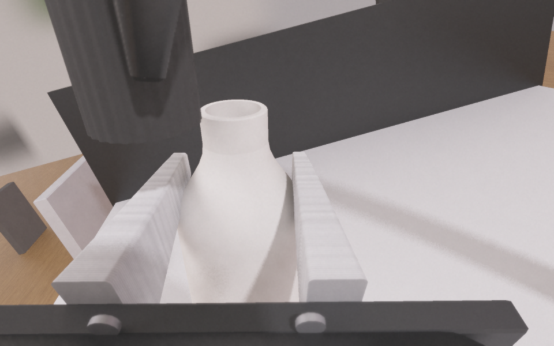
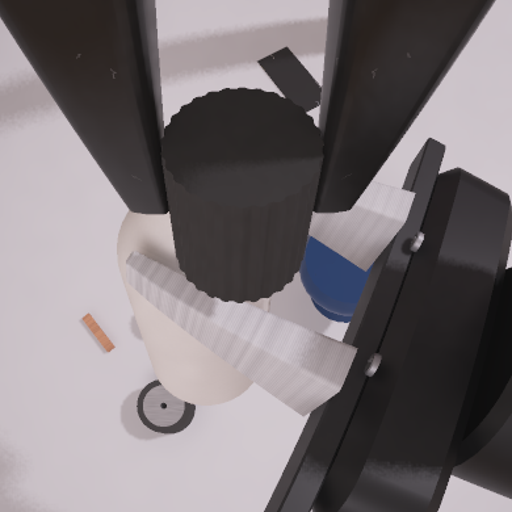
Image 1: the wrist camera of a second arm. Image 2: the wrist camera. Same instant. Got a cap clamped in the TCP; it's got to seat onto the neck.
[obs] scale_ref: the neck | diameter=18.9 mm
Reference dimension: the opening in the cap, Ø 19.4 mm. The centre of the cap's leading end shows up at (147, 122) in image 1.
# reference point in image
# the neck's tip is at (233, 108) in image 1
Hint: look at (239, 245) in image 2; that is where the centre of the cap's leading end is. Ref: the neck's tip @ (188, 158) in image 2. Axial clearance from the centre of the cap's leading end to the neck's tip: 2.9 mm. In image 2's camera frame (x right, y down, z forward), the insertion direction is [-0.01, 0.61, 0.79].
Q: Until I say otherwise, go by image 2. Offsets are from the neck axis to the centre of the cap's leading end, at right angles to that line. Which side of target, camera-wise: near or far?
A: Near.
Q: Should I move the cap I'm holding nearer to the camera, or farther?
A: I should move it farther.
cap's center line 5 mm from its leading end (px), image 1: (142, 100)
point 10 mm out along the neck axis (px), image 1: (230, 71)
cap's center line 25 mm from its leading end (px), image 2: (242, 153)
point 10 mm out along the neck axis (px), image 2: (185, 125)
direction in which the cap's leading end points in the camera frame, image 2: [-0.01, 0.61, 0.79]
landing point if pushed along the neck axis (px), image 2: (239, 254)
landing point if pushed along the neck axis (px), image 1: (150, 135)
